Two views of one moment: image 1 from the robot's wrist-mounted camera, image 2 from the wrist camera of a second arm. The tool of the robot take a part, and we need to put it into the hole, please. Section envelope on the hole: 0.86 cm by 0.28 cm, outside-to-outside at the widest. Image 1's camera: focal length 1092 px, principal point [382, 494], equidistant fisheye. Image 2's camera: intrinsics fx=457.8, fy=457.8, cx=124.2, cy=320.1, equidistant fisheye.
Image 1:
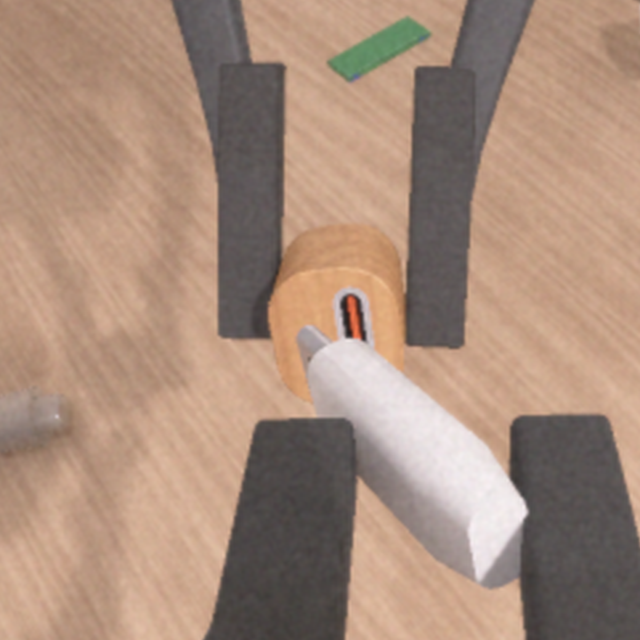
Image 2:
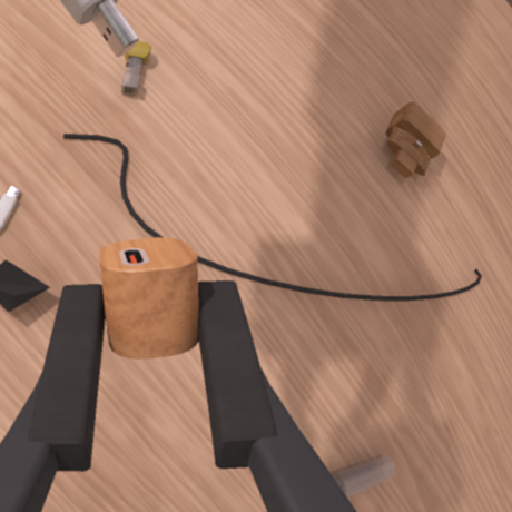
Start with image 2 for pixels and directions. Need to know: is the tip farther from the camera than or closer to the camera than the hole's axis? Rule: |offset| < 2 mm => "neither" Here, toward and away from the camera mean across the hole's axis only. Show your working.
Image 2: tip at [128, 49], hole at [133, 256]
Image 1: tip at [314, 362], hole at [353, 323]
Let g be the gap along the axis, d the offset away from image 2's camera, and s the offset to the right in image 2
s ≈ 1.6 mm
In image 2 it looks 28.4 mm out along the axis: 0.96 g + 0.29 d = 28.4
In image 1 it looks 4.2 mm out along the axis: 0.44 g + 0.89 d + 0.13 s = 4.2
Solving: g = 33.2 mm, d = -11.9 mm
Answer: closer
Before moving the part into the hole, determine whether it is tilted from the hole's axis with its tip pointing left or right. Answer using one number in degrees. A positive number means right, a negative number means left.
28
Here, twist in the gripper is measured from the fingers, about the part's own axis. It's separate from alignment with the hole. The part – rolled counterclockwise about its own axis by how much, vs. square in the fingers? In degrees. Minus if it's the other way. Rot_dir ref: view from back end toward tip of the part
10
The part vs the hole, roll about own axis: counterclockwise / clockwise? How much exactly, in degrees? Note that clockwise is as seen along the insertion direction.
4° counterclockwise
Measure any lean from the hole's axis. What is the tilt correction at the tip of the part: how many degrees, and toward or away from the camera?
3° toward the camera
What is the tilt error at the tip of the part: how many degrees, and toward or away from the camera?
3° away from the camera
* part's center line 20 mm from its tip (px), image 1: [410, 455]
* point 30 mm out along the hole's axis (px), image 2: [119, 80]
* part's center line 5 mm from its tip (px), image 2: [108, 20]
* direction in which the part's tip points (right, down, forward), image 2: [0.54, 0.75, 0.39]
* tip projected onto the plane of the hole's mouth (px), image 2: [145, 278]
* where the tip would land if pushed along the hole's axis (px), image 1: [338, 236]
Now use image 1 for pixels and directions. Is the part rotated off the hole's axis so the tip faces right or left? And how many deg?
27° left
